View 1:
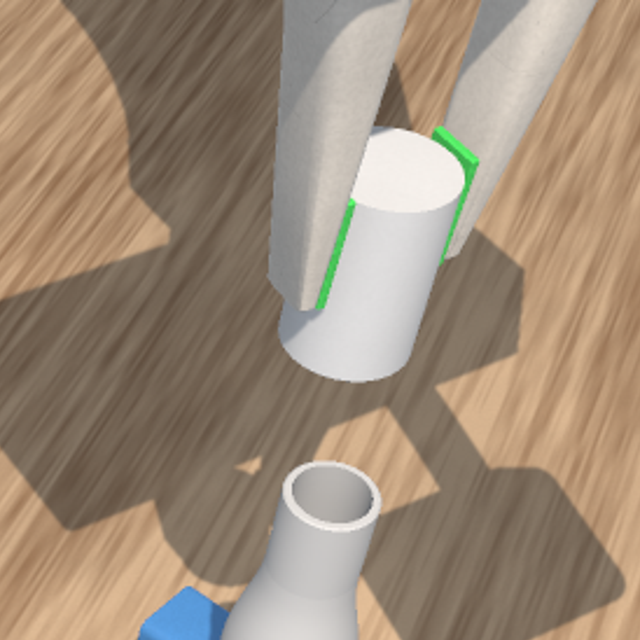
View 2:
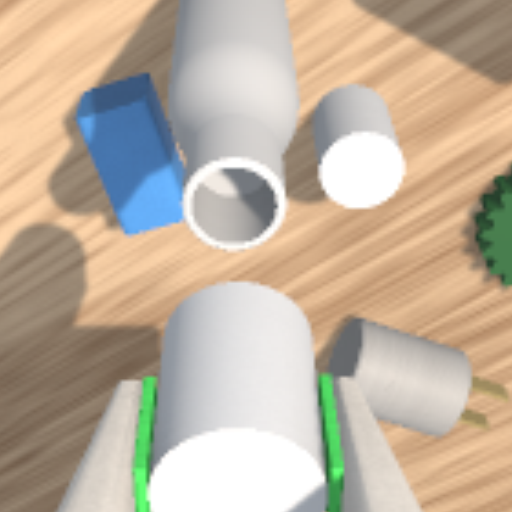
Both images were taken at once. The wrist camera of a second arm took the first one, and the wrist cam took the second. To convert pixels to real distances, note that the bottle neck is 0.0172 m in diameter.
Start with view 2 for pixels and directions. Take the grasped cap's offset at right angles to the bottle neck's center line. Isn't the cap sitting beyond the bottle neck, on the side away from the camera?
Yes
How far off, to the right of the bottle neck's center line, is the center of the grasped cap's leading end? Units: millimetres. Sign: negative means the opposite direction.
0.3
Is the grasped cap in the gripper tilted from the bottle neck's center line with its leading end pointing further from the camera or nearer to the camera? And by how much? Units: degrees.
0 deg
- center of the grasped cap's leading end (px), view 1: (344, 338)
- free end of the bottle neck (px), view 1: (332, 494)
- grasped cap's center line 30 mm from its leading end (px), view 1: (389, 175)
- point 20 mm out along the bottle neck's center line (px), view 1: (357, 406)
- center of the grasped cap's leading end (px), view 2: (237, 343)
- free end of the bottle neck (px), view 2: (234, 206)
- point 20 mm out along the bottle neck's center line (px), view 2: (234, 271)
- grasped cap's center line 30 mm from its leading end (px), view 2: (237, 490)
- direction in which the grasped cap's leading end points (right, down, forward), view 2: [0.01, -0.58, 0.82]
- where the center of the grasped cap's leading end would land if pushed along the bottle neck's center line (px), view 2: (236, 239)
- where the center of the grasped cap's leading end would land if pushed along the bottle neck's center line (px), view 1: (308, 471)
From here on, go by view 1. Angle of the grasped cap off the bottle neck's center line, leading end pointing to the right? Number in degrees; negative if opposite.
0
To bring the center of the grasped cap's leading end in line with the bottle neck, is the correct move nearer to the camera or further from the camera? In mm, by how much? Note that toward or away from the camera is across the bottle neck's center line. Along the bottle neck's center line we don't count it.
nearer, 4.0 mm
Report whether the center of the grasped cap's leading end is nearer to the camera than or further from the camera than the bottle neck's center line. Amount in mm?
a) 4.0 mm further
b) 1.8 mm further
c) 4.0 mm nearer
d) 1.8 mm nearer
a
